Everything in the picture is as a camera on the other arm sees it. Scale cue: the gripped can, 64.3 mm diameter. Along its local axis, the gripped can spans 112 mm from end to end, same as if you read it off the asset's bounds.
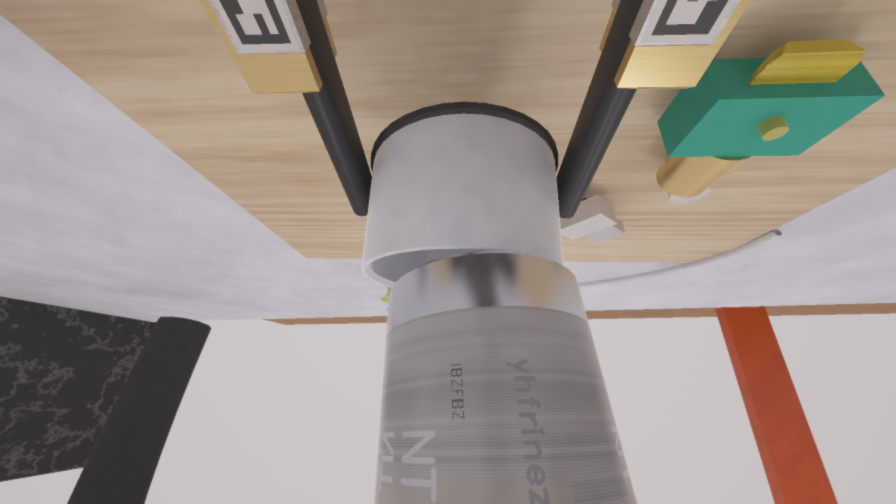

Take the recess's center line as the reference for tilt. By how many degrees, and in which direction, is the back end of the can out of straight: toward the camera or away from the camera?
13°, toward the camera
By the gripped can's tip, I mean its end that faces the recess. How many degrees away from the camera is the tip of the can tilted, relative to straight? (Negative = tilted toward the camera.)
13°
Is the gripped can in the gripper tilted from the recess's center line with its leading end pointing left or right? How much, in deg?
4° left
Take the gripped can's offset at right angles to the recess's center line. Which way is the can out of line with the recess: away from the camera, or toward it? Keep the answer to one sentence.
It is out of line toward the camera.
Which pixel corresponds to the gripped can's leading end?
(480,294)
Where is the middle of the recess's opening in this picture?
(460,278)
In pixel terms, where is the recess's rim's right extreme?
(551,280)
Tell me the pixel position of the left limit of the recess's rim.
(374,277)
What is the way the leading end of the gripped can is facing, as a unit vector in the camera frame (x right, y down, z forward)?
[-0.02, -0.86, 0.51]
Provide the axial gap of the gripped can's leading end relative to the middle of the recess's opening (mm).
7.4
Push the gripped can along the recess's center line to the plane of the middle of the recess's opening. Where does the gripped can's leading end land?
(480,273)
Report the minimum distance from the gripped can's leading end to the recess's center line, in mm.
11.3
